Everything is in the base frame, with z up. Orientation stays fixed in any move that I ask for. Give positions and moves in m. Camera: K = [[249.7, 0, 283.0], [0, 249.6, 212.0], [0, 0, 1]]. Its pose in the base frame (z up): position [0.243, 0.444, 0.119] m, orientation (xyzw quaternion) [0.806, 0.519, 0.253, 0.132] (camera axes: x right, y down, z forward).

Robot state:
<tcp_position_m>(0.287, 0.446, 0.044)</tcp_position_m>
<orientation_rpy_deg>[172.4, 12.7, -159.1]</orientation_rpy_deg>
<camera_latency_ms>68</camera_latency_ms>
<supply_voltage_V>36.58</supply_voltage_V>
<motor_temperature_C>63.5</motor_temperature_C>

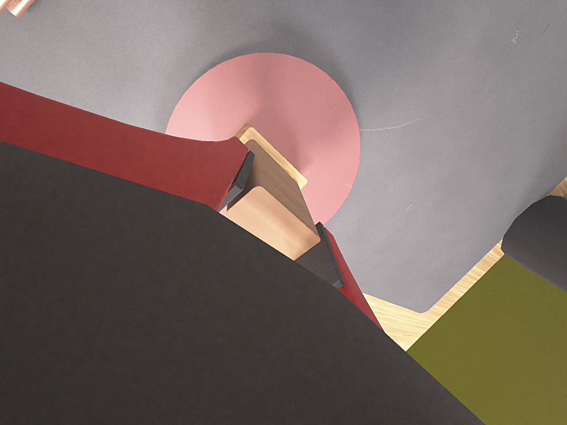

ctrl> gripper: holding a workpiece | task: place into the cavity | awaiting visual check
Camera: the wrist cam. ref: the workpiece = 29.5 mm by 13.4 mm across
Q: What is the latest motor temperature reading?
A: 63.5 C
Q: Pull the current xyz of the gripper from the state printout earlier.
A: (0.287, 0.446, 0.044)
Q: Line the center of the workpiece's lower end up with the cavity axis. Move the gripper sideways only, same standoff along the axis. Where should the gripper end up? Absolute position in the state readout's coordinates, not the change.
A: (0.289, 0.446, 0.044)
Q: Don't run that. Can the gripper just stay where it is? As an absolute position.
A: (0.287, 0.446, 0.044)
